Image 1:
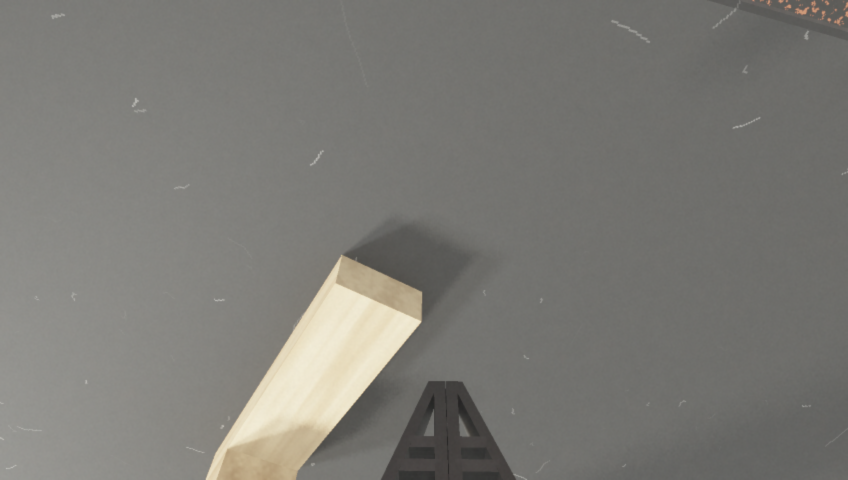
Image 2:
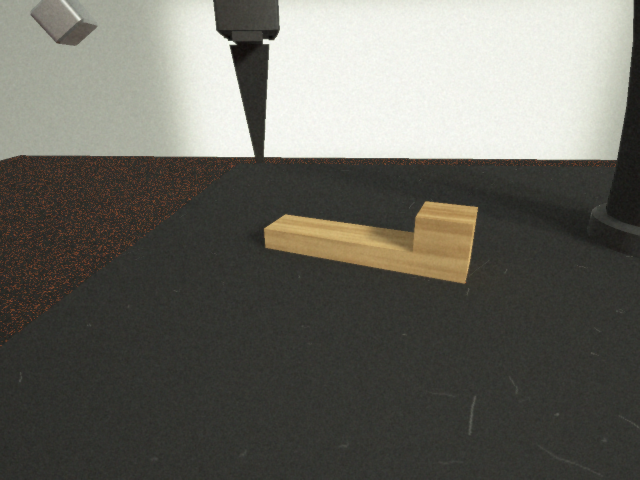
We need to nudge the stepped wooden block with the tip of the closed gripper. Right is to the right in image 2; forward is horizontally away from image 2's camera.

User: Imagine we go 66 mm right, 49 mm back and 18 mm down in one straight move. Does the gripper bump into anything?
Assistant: No
